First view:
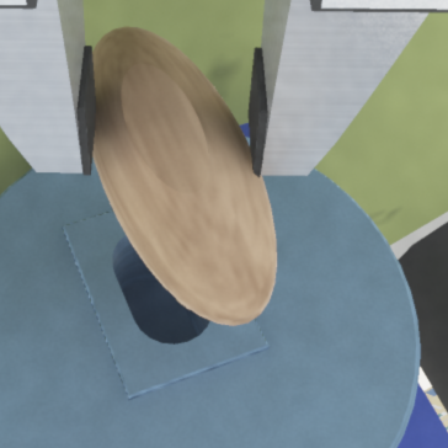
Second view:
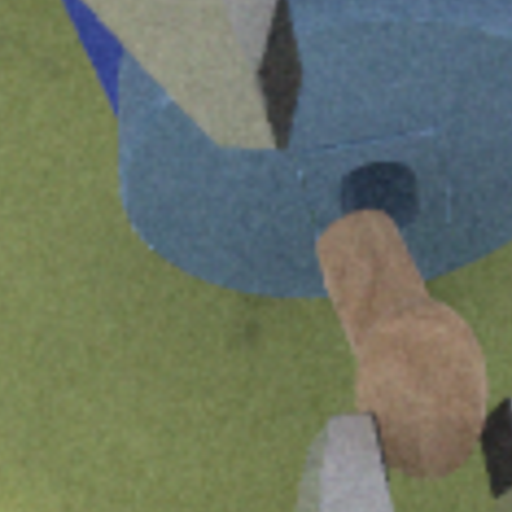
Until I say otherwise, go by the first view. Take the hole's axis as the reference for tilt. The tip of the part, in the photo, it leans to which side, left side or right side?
right
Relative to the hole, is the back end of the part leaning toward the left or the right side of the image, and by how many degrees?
Toward the left side, 10 degrees
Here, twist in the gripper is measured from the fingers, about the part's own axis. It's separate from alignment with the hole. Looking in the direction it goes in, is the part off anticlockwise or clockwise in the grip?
anticlockwise
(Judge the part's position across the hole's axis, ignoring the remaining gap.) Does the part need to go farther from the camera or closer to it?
Closer to the camera, by 1 mm.
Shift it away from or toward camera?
Toward
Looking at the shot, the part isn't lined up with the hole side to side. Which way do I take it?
Left
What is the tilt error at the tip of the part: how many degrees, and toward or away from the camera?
7° away from the camera
